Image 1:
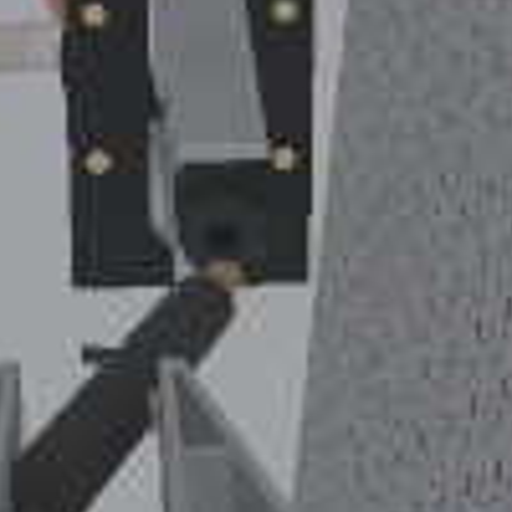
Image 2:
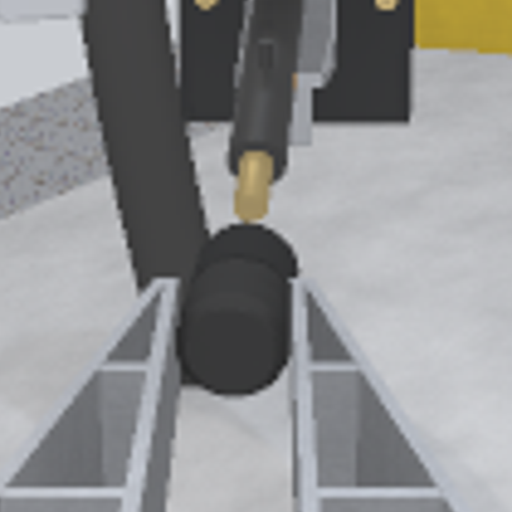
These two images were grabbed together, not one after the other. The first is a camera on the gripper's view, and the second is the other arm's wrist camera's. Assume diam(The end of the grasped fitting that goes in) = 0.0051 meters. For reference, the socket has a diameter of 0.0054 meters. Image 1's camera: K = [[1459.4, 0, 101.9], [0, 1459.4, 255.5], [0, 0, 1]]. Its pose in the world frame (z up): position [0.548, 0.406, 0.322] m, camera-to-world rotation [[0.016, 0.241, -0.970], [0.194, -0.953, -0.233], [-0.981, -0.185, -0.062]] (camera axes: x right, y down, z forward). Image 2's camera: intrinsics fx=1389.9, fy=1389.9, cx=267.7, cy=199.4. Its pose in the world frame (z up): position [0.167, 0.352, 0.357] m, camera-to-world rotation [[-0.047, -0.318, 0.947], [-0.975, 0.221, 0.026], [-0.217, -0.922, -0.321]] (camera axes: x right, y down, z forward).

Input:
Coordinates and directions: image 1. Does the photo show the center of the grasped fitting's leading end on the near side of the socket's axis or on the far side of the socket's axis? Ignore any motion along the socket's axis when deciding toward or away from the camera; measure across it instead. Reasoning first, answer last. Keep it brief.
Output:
Image 1: tip at (225, 276), socket at (223, 237)
Image 2: tip at (250, 209), socket at (247, 269)
Let g be the gap along the axis, d the offset away from image 1's camera, and s the offset to the right in image 1
s ≈ -0.9 mm
In image 1 it looks 5.4 mm out along the axis: 0.35 g + 0.94 d + 0.01 s = 5.4
In image 2 it looks 8.5 mm out along the axis: 0.4 g - 0.92 s = 8.5
Solving: g = 19.2 mm, d = -1.4 mm
=> Near side

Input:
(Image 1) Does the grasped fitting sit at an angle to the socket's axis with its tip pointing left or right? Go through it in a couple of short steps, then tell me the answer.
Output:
Tip at (225, 276)
50 mm back along its center line: (84, 444)
If it were straight, that would be at (260, 449)
The difference has a component of 171.9 px left
At about 9.38 px/mm, that's 171.9 / 9.38 = 18.3 mm
Its rear end leans asin(18.3 / 50) = 21° that way, so its tip points right
=> Right

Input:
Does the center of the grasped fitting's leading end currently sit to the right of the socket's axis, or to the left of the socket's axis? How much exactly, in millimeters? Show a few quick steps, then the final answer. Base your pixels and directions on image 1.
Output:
Tip at (225, 276), socket at (223, 237)
Gap along the axis ≈ 19.4 mm
Pushed straight in, it lands at (215, 229)
Its miss has a component of 6.0 px left
Scale that way ≈ 6.7 px/mm
Offset = 6.0 / 6.7 = 0.9 mm
=> Left, 0.9 mm

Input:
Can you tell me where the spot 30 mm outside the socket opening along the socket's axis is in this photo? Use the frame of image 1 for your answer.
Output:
(240, 314)

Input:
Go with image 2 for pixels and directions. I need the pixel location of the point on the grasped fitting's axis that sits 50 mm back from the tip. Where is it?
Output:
(277, 12)

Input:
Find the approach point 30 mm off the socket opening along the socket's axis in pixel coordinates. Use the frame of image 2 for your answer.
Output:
(263, 192)

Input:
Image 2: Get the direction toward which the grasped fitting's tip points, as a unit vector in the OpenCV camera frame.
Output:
[-0.08, 0.66, -0.74]

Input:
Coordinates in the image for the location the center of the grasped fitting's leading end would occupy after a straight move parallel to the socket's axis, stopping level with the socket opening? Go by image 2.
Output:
(238, 261)
